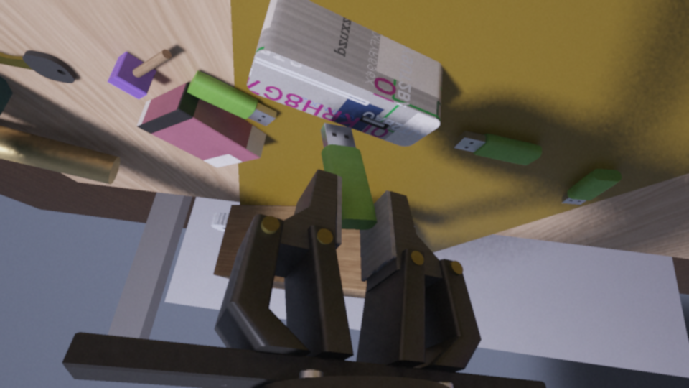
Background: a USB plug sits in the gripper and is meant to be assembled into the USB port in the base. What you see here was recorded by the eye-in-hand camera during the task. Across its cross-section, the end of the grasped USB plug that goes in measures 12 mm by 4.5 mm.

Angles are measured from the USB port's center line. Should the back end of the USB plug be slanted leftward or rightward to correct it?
It should be slanted leftward.
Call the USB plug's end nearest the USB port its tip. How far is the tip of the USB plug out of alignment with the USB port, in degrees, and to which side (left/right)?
17 degrees, left
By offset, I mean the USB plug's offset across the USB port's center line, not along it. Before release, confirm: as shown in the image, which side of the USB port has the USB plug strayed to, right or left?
Left
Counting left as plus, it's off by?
15.2 mm
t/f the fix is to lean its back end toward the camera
false
